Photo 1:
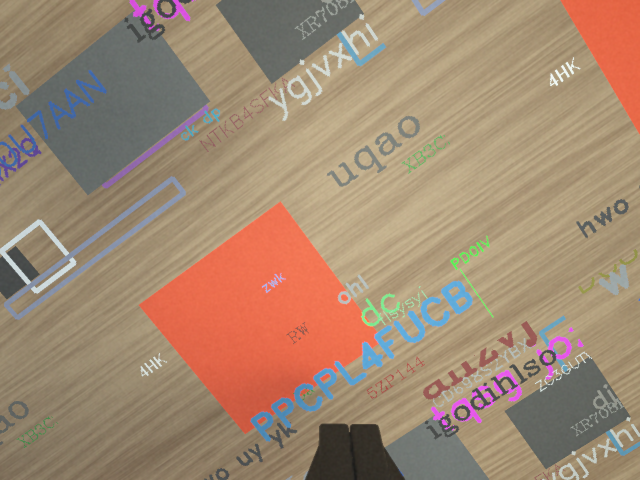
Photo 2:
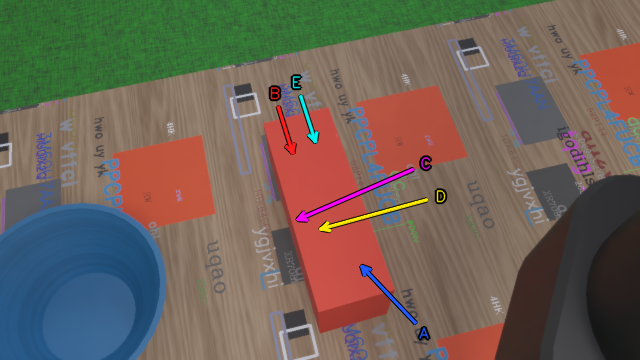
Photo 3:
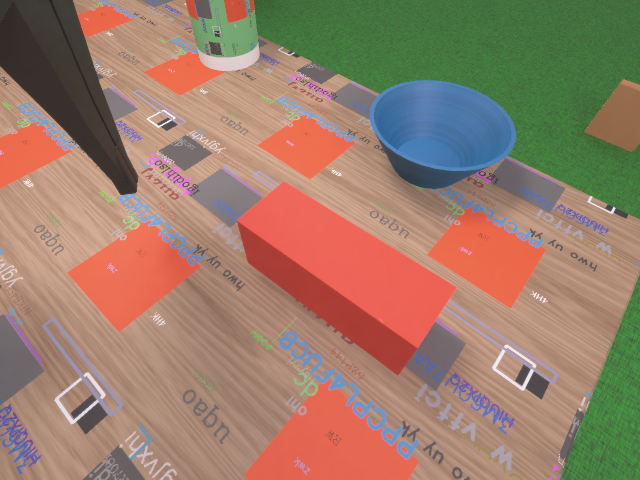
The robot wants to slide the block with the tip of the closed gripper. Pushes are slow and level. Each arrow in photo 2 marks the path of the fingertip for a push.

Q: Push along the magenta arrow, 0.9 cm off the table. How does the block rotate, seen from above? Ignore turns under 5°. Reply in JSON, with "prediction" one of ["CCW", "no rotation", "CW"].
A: {"prediction": "CCW"}
